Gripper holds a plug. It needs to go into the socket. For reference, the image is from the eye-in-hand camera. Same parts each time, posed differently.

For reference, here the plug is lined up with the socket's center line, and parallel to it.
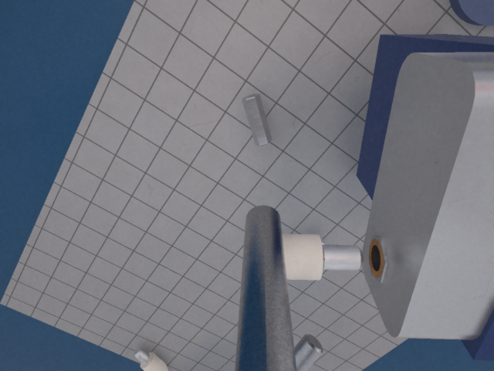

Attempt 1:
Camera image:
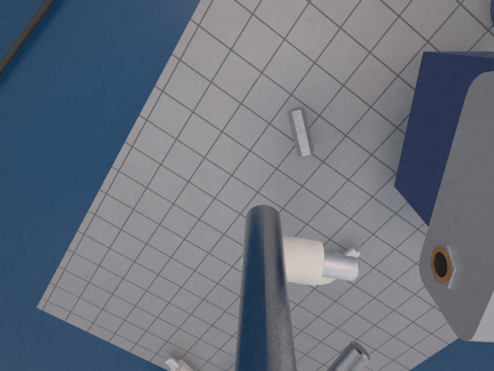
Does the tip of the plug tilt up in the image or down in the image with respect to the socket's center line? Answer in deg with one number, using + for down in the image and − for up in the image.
+7

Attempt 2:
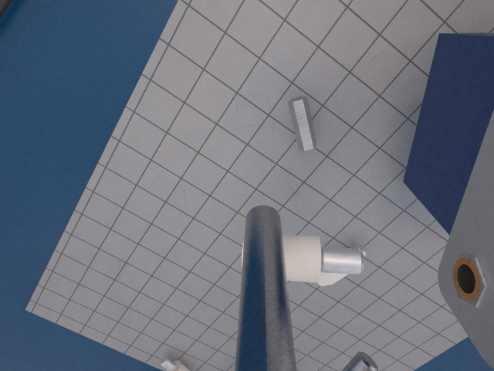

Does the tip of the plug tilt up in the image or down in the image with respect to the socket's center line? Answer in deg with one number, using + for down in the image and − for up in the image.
+2
